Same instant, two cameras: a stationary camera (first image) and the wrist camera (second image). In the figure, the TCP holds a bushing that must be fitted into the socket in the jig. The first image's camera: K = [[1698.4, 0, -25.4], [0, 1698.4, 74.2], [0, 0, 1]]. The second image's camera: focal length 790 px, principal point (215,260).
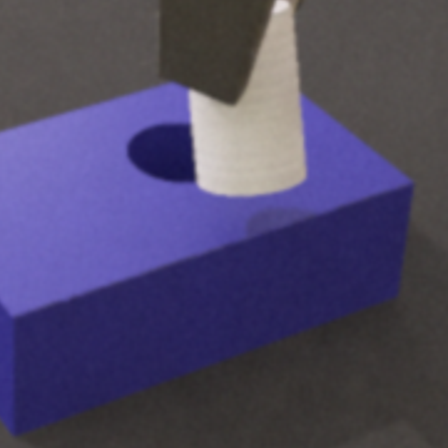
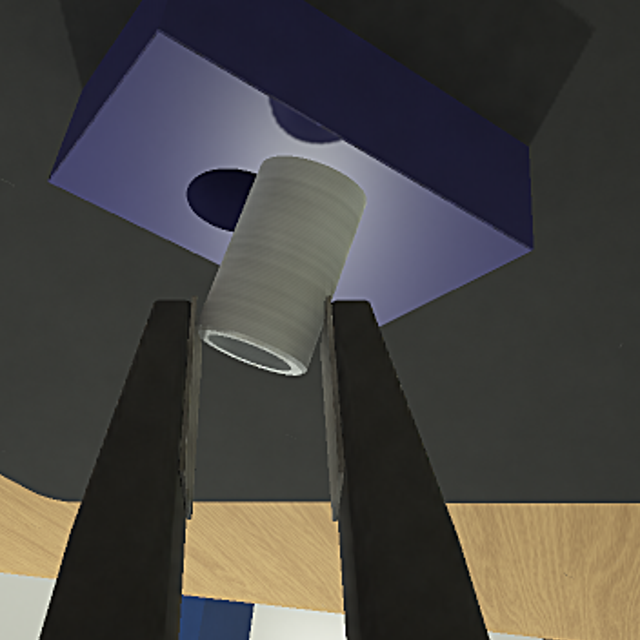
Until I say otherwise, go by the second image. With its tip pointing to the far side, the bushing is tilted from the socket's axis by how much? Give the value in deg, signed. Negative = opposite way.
-16
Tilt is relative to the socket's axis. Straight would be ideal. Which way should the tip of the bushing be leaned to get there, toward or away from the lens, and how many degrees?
Away from the lens, 16°
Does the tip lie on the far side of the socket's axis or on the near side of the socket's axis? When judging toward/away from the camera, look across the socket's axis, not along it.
near side
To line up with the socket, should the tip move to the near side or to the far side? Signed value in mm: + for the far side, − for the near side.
20
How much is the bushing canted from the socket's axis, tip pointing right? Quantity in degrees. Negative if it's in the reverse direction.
11
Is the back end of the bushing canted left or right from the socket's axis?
left
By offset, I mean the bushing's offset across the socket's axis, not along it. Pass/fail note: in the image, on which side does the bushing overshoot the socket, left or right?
Right
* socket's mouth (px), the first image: (180,152)
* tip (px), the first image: (252,178)
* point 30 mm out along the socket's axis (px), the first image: (189,8)
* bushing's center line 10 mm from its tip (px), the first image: (246,121)
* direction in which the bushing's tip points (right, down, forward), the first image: [0.13, 0.97, 0.23]
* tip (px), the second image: (312,185)
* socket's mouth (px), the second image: (237,202)
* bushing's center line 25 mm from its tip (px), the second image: (258,327)
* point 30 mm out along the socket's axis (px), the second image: (208,341)
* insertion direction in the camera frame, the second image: [0.18, -0.82, 0.54]
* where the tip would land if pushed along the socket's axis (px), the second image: (318,142)
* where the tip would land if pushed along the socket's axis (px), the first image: (248,222)
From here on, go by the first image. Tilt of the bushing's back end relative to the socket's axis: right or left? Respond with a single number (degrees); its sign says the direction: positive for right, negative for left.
-9
